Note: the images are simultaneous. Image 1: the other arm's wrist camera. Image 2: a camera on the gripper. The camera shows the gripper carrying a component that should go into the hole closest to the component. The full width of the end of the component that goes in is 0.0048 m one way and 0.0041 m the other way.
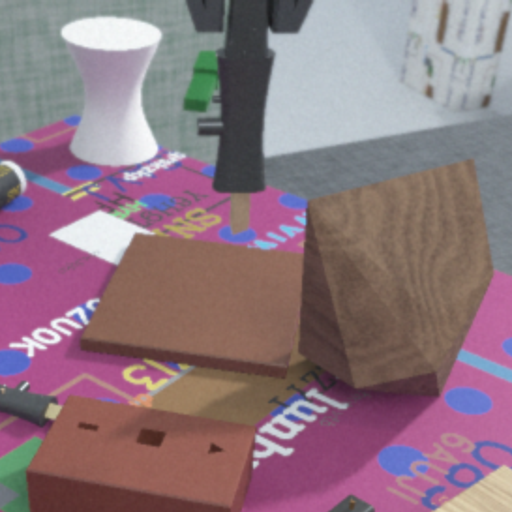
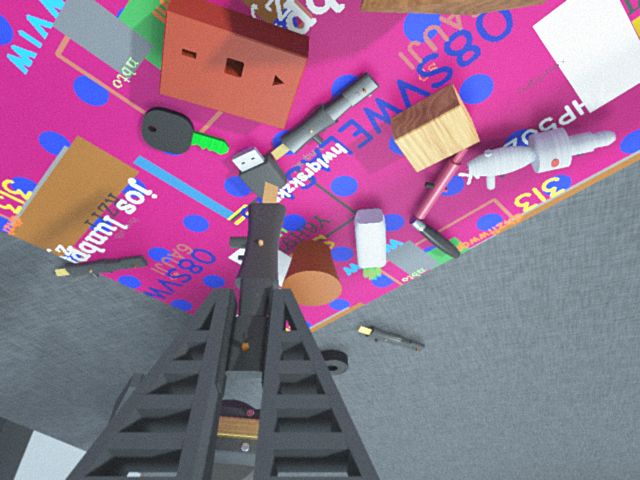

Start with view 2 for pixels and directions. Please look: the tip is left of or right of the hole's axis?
Right
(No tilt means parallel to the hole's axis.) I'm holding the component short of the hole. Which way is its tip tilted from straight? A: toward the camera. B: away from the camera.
A
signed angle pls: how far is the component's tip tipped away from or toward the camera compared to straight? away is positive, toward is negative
-1.8°
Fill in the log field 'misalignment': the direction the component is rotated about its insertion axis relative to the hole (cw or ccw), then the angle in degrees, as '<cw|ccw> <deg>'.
ccw 19.3
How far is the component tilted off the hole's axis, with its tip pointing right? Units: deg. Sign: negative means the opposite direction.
+1.0
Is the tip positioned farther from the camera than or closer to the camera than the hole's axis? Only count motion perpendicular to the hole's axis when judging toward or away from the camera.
Farther
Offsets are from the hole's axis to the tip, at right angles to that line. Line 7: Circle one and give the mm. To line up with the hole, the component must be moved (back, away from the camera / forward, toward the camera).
Forward, toward the camera, 1.0 mm
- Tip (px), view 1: (236, 230)
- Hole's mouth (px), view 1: (214, 448)
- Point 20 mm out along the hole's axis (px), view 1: (218, 387)
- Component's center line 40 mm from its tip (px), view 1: (246, 45)
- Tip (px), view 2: (270, 186)
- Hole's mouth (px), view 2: (277, 81)
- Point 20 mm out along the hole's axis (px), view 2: (273, 108)
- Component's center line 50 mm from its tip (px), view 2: (252, 320)
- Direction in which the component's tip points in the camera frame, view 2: [0.02, -0.77, 0.64]
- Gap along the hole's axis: 64.2 mm
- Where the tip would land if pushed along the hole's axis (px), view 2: (281, 84)
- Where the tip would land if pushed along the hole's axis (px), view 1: (221, 451)
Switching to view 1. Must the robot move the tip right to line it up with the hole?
No
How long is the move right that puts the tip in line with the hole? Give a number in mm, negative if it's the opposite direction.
-2.0
